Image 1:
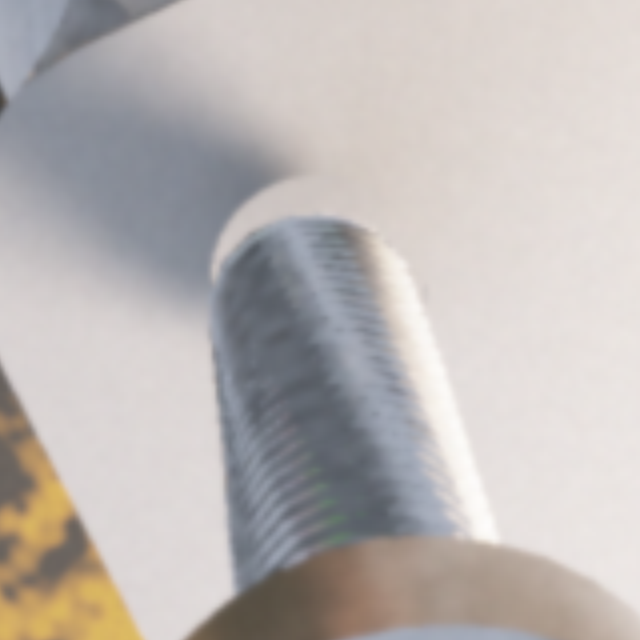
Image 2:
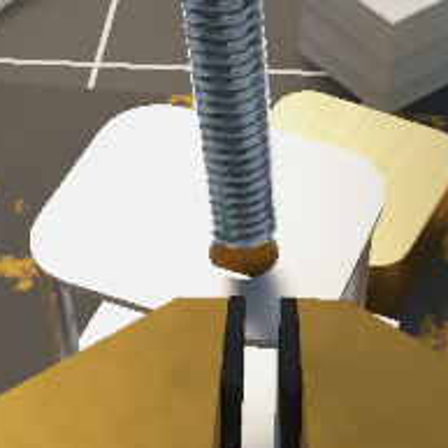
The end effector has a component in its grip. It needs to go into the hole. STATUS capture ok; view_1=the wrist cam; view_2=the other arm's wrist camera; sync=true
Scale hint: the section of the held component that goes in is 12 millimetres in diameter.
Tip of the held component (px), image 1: [312, 311]
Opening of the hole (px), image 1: [319, 281]
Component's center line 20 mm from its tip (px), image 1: [335, 422]
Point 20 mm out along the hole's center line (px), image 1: [304, 383]
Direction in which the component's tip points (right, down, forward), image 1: [-0.02, -0.38, 0.92]
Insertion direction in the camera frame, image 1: [0.08, -0.38, 0.92]
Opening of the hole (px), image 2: [243, 251]
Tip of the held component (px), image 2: [244, 227]
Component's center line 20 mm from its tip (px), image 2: [235, 135]
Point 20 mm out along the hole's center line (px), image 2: [242, 169]
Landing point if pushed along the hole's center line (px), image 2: [244, 252]
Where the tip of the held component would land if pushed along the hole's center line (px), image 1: [317, 282]
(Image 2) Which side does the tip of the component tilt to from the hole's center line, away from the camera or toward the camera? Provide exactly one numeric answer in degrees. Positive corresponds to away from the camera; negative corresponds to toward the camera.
-4
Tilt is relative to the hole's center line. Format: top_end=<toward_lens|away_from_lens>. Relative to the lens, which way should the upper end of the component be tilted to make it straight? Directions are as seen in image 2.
top_end=toward_lens
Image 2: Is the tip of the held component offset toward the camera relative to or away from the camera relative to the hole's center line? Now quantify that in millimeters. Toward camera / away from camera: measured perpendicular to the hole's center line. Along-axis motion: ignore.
0.1 mm toward
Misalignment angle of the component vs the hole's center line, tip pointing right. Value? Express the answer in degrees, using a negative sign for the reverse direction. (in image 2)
3
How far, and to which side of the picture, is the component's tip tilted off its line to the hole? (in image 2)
3° to the right
